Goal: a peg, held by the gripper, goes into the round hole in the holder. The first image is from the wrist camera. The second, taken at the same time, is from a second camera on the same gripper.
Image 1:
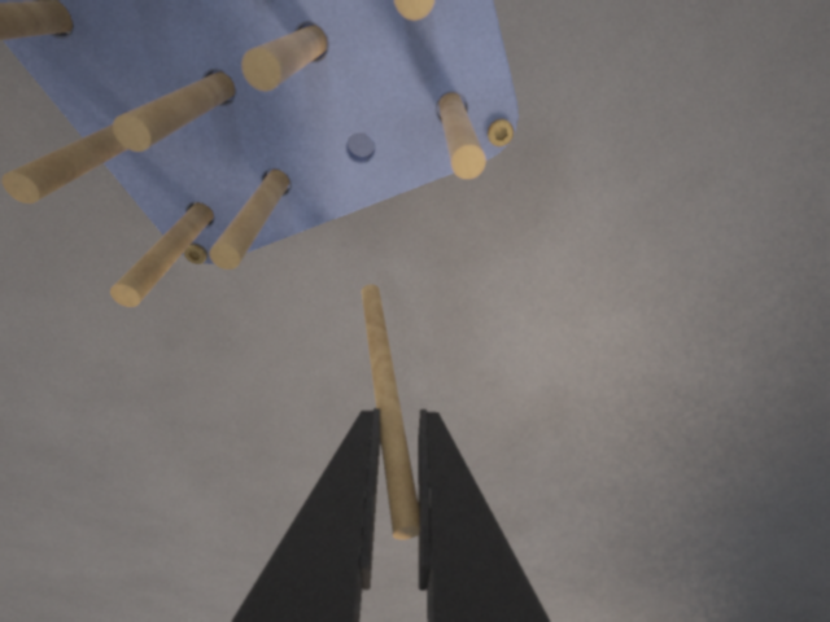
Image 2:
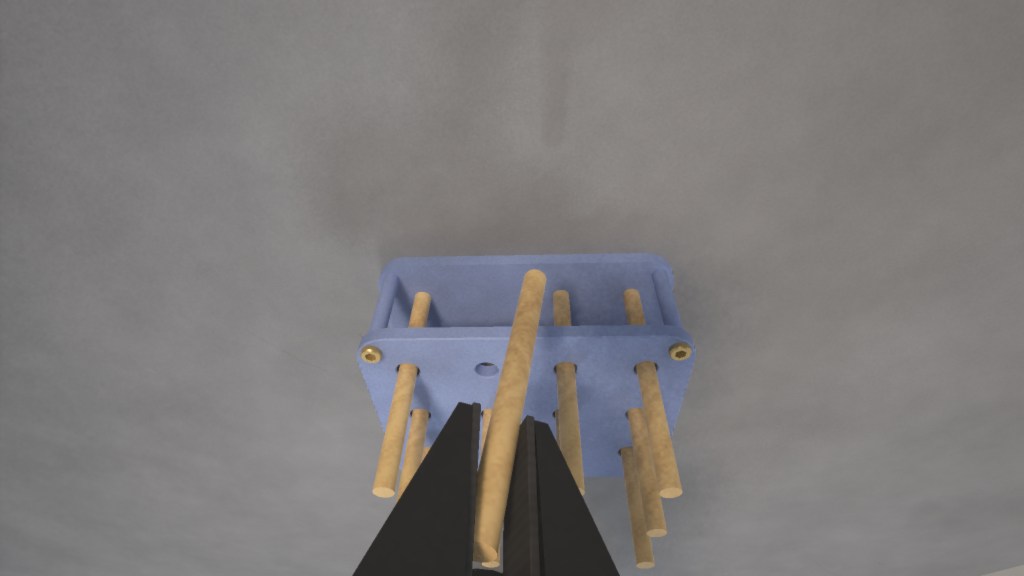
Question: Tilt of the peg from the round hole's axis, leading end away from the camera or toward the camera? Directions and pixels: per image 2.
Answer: away
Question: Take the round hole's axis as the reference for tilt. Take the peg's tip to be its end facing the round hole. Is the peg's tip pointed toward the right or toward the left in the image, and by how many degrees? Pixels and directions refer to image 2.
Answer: Toward the right, 7.7°
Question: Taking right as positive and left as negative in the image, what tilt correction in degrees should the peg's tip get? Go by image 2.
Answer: -7.7°
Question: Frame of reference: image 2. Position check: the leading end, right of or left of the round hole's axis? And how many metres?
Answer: right, 0.0124 m
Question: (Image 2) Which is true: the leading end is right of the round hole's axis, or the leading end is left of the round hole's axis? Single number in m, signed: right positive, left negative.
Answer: 0.0124
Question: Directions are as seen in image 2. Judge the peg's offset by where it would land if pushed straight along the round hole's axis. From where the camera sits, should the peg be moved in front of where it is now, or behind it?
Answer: behind
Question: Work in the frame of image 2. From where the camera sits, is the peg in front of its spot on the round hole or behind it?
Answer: in front
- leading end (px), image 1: (370, 291)
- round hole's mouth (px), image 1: (359, 147)
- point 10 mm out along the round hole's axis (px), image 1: (355, 161)
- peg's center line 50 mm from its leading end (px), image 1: (393, 436)
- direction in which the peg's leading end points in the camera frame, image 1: [-0.17, -0.66, 0.73]
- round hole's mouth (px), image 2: (486, 370)
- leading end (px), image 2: (535, 278)
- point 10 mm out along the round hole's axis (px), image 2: (484, 398)
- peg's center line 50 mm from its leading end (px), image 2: (501, 440)
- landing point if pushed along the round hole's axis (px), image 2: (535, 274)
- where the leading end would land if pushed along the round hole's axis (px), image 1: (371, 288)
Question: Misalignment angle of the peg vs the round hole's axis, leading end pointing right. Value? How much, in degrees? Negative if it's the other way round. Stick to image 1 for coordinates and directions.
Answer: -10.6
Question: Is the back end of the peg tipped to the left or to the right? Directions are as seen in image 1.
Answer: right
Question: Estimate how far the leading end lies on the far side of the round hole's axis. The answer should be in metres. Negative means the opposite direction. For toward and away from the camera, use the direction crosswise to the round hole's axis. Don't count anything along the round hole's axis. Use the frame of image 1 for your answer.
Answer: 0.0401
